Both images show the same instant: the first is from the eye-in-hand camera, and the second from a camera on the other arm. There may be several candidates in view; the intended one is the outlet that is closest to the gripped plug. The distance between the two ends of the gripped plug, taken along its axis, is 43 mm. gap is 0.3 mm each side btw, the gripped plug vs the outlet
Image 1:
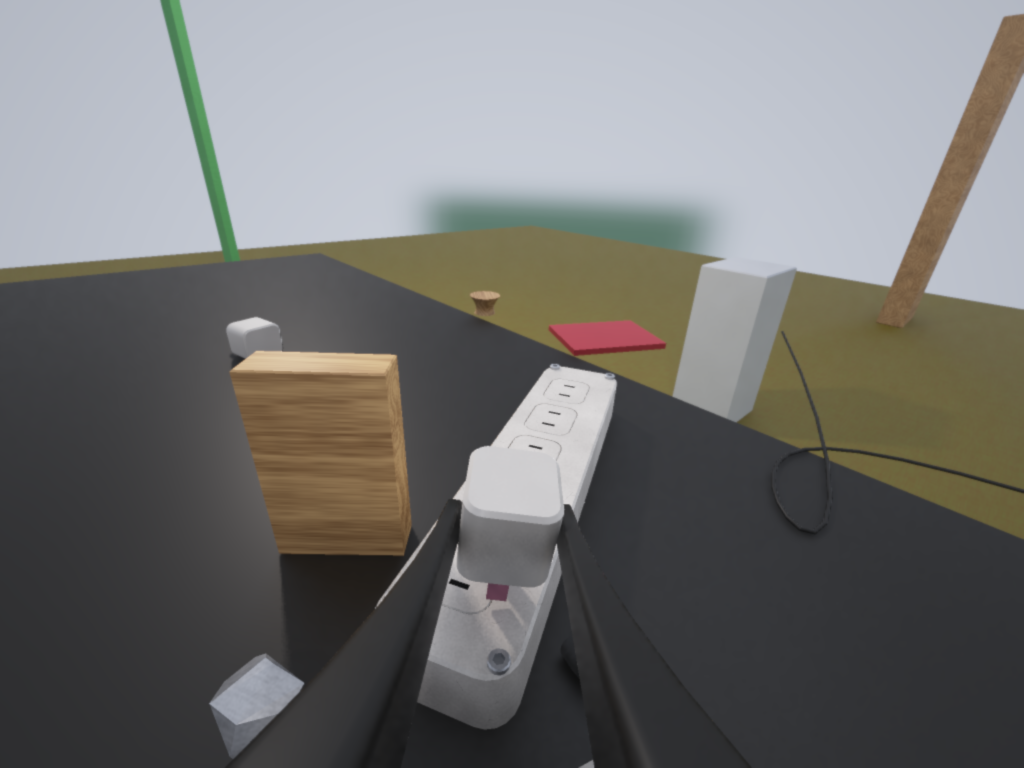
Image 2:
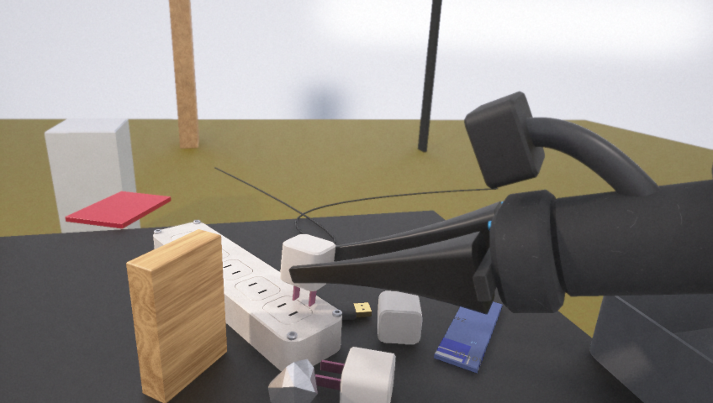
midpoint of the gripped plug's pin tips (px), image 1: (497,581)
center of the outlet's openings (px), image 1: (467,569)
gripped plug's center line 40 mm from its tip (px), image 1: (513,485)
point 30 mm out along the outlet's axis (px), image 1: (466,499)
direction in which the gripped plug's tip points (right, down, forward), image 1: [-0.13, 0.87, 0.47]
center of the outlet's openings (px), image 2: (287,309)
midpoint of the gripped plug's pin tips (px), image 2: (303,302)
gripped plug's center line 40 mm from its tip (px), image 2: (309,246)
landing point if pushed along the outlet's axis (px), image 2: (303,304)
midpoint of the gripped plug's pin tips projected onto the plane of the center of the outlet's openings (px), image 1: (497,585)

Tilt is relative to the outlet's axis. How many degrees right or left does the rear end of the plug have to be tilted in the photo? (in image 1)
5° left.

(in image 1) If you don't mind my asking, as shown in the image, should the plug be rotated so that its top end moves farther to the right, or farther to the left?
Its top end should move 5° farther to the left.

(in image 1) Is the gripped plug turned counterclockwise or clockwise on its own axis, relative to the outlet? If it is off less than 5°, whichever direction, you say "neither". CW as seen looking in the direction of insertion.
counterclockwise

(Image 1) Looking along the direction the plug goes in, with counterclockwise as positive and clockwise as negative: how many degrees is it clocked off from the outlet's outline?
19°

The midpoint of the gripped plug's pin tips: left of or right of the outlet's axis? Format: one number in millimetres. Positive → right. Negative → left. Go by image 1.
9.7

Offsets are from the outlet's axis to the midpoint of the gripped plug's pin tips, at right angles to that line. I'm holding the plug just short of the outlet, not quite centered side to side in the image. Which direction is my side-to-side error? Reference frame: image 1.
Rightward.

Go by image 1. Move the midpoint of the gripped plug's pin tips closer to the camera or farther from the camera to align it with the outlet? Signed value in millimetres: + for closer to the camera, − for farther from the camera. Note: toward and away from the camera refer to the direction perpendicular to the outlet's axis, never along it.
-6.7

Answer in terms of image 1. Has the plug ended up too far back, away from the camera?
No

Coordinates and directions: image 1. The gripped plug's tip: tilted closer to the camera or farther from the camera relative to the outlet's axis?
farther

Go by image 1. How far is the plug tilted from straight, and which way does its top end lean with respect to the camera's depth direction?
2 degrees, top end toward the camera
